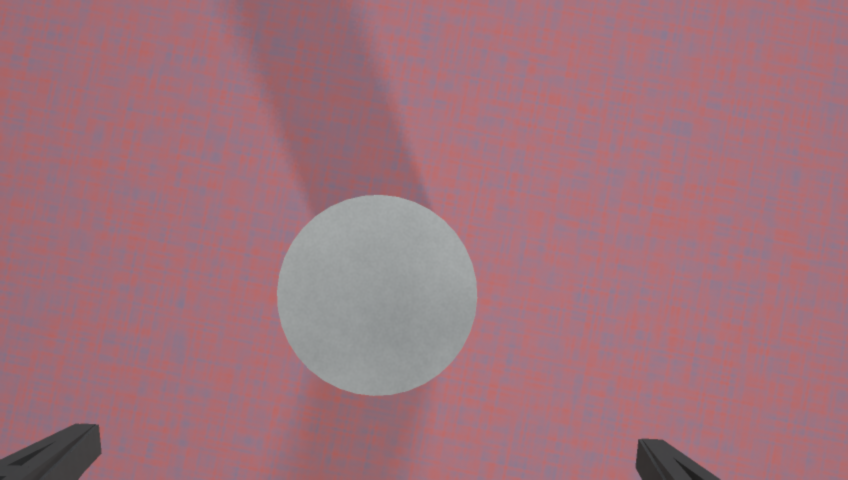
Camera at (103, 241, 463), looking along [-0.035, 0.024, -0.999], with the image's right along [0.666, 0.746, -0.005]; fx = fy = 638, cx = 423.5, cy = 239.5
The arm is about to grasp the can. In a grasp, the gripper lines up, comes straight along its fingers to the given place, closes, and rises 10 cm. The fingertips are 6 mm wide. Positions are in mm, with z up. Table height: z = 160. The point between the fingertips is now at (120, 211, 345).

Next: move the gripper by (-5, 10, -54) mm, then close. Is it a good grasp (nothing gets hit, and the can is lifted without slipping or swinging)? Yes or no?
No

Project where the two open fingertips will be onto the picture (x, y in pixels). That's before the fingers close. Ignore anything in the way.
(217, 345) and (582, 354)

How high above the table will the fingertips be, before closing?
131 mm
